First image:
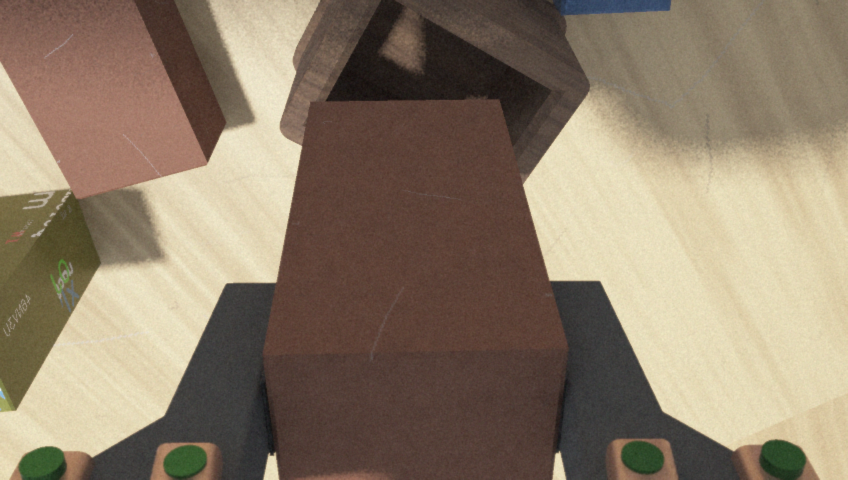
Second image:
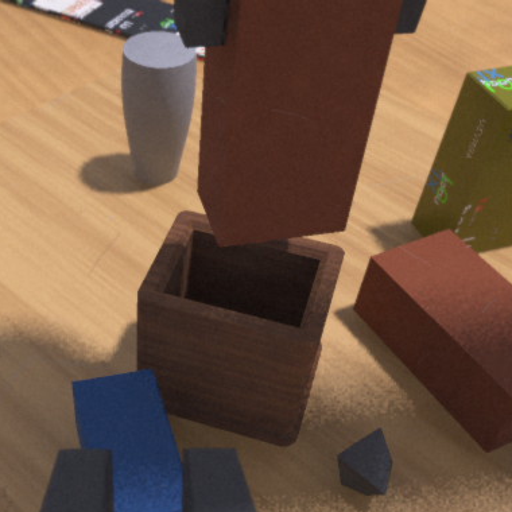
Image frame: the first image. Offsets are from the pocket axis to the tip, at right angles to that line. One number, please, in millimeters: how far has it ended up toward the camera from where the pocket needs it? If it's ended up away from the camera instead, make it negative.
-3.6 mm
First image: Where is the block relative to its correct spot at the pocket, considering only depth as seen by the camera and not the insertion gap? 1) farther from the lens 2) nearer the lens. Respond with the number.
1
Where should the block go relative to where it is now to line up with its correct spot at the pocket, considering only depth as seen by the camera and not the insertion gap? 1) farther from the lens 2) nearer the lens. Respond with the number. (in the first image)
2
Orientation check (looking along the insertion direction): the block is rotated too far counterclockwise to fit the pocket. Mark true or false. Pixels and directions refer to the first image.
True
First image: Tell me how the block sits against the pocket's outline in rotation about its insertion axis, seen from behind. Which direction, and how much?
Counterclockwise, 30 degrees
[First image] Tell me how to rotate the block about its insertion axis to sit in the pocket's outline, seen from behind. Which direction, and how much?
Clockwise, 30 degrees
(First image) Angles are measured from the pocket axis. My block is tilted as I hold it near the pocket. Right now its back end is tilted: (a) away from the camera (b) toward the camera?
a
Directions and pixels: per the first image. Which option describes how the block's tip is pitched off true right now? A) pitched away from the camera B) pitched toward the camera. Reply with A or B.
B
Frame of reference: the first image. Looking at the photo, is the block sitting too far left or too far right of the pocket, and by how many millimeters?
Too far left, 6.2 mm
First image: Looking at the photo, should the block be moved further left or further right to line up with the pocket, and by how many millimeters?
Further right, 6.2 mm
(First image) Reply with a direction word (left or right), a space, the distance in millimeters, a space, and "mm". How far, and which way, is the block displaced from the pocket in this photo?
left 6.2 mm
